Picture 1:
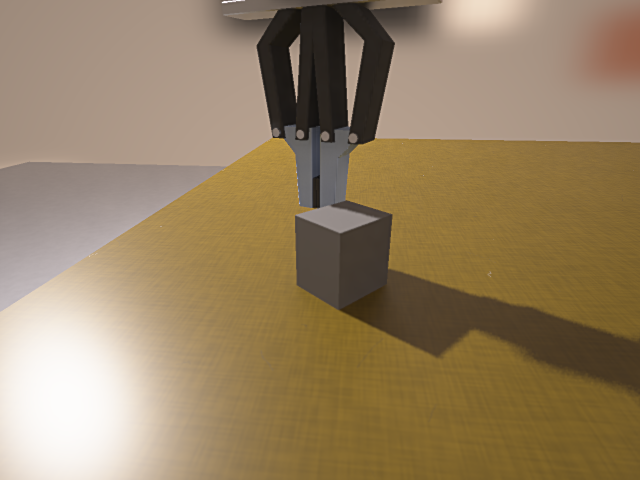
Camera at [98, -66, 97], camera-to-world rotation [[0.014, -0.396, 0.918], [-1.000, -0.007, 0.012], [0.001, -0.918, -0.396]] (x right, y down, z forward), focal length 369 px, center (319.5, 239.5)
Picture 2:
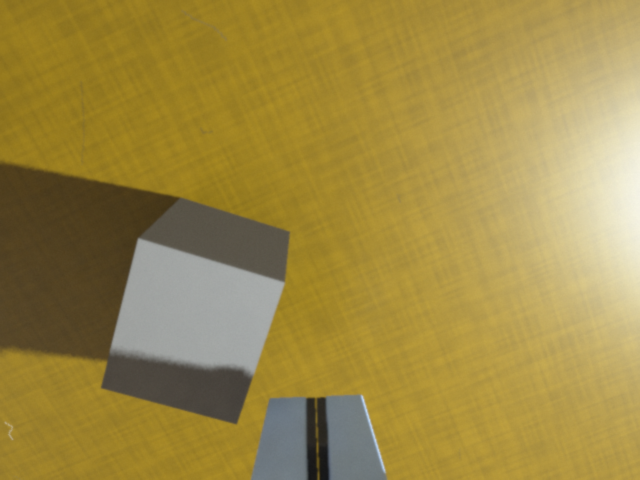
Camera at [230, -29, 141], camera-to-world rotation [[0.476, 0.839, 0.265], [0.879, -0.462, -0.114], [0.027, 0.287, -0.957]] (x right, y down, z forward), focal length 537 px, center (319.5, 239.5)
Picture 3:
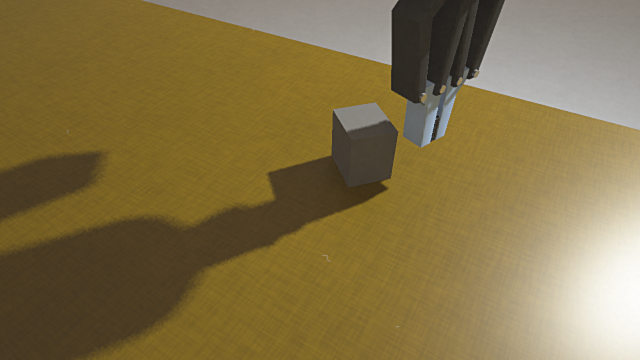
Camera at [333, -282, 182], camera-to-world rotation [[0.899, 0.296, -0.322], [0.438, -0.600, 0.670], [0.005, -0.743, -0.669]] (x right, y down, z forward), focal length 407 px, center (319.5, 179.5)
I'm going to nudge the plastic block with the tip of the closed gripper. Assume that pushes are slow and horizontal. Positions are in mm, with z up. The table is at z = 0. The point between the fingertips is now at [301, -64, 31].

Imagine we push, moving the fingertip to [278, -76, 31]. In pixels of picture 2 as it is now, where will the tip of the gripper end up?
[226, 373]

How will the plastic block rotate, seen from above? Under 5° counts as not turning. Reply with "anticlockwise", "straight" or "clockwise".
clockwise
